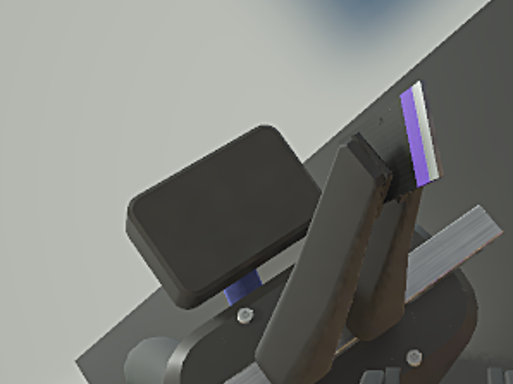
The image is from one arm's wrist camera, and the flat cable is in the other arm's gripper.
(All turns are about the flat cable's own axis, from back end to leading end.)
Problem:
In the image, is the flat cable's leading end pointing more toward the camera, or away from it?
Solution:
Toward

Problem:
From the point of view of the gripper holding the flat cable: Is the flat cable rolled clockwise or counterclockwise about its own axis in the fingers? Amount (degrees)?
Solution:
Counterclockwise, 23 degrees

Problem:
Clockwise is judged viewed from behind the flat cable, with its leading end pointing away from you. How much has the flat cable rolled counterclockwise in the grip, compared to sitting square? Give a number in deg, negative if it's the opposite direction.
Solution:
23

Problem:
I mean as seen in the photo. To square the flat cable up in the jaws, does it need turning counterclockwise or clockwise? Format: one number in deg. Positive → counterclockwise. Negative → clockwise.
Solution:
23
